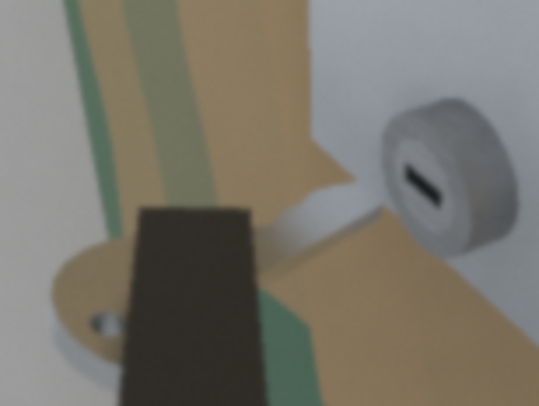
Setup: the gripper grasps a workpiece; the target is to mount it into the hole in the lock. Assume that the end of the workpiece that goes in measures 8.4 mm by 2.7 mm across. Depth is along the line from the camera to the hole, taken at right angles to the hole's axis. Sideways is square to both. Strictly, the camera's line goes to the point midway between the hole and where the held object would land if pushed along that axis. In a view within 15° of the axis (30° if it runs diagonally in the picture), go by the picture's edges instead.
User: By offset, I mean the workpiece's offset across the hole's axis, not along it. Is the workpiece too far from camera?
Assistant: No
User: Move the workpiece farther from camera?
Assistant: Yes
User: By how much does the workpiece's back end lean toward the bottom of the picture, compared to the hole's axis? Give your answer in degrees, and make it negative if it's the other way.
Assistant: +6
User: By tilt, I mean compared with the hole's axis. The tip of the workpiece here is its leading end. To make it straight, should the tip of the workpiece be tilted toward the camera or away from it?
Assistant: The tip should be tilted 20° toward the camera.
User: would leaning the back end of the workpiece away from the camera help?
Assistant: yes
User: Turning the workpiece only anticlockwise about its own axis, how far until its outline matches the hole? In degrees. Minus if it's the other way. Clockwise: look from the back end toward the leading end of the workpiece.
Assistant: +6
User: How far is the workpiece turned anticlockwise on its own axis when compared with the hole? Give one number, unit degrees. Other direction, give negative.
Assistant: -6
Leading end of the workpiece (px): (370, 189)
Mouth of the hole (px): (423, 185)
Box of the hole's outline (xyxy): [404, 160, 442, 211]
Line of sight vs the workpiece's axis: 42°
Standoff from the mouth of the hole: 9.6 mm
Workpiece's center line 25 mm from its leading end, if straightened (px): (219, 243)
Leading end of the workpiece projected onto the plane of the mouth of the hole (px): (424, 169)
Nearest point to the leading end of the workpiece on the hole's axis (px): (370, 205)
